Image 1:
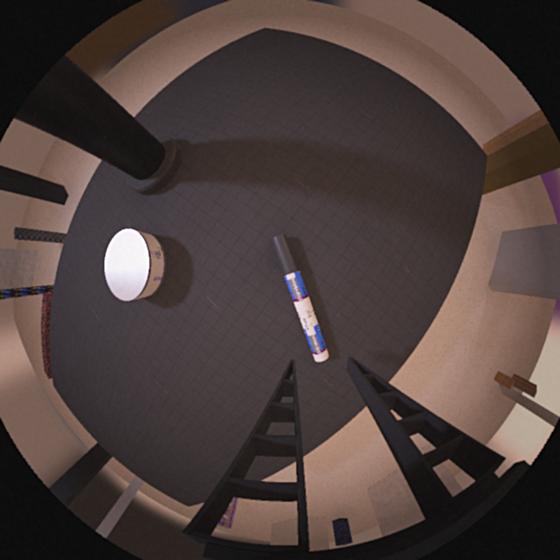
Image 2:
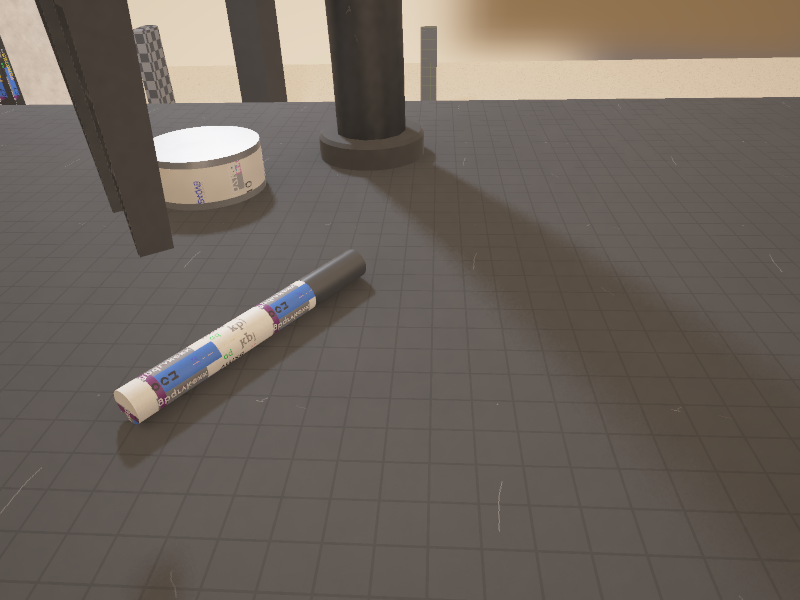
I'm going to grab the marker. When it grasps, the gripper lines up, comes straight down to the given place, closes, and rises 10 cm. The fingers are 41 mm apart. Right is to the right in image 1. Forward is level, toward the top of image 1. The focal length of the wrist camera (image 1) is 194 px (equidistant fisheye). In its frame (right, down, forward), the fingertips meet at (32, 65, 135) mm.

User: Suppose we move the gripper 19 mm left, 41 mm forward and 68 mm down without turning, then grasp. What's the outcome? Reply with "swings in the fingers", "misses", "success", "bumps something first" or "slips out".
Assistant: success

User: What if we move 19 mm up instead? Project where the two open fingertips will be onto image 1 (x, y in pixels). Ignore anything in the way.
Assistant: (295, 378) and (354, 375)

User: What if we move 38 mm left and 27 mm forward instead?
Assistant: (242, 332) and (299, 333)

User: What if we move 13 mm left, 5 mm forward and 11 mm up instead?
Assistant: (276, 367) and (334, 365)

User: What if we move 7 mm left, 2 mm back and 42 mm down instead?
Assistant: (285, 347) and (327, 346)

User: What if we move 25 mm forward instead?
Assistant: (295, 336) and (350, 334)

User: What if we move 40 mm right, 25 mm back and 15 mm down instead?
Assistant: (338, 380) and (379, 375)

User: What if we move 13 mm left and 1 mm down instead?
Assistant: (278, 365) and (331, 363)

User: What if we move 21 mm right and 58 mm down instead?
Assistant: (312, 339) and (349, 337)
